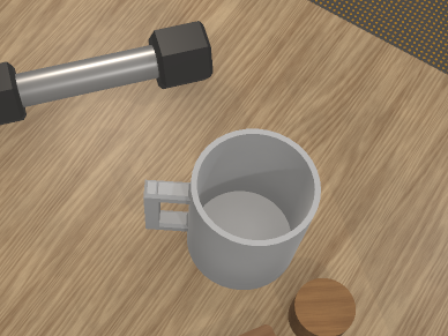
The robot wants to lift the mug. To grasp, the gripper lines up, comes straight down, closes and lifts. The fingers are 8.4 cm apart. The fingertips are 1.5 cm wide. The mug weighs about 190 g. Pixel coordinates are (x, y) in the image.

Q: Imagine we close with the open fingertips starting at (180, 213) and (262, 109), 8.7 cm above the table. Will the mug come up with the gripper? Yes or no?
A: No
